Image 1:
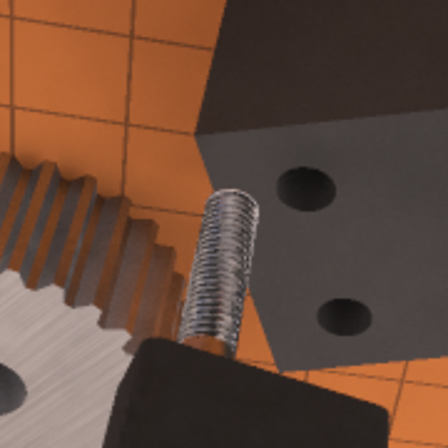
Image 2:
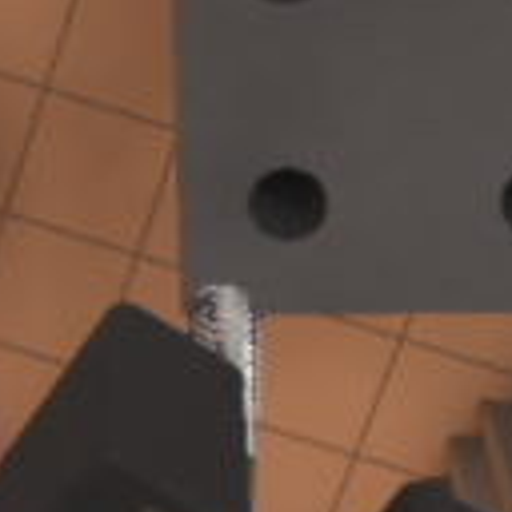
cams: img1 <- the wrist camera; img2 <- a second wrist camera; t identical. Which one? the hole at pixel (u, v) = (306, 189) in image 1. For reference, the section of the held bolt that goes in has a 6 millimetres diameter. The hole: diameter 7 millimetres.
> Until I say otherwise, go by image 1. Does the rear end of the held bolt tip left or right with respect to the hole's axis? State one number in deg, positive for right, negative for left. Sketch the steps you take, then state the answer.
Tip at [232, 207]
20 mm back along its center line: [207, 342]
If it were straight, that would be at [204, 346]
The difference has a component of 1.8 px right
At about 10.33 px/mm, that's 1.8 / 10.33 = 0.2 mm
Its rear end leans asin(0.2 / 20) = 1° that way, so its tip points left
Answer: 1
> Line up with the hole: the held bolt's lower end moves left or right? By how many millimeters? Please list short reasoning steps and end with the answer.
Tip at [232, 207], hole at [306, 189]
Gap along the axis ≈ 8.4 mm
Pushed straight in, it lands at [242, 156]
Its miss has a component of 68.2 px left
Scale that way ≈ 8.84 px/mm
Offset = 68.2 / 8.84 = 7.7 mm
Answer: right, 7.7 mm
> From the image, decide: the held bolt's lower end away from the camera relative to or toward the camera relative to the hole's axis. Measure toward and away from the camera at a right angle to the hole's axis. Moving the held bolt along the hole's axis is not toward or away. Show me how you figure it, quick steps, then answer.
Image 1: tip at [232, 207], hole at [306, 189]
Image 2: tip at [221, 315], hole at [288, 204]
Let g be the gap along the axis, d the offset away from image 1's camera, and s the offset to the right in image 1
s ≈ -7.7 mm
In image 1 it looks 3.0 mm out along the axis: 0.68 g + 0.73 d + 0.02 s = 3.0
In image 2 it looks -6.5 mm across the axis (right is positive): 0.9 d + 0.43 s = -6.5
Solving: g = 8.4 mm, d = -3.5 mm
Answer: toward
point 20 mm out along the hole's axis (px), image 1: [287, 318]
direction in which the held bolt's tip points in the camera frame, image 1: [-0.03, -0.62, 0.78]
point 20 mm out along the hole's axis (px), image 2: [300, 320]
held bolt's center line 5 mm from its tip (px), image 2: [220, 346]
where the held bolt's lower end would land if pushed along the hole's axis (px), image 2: [221, 268]
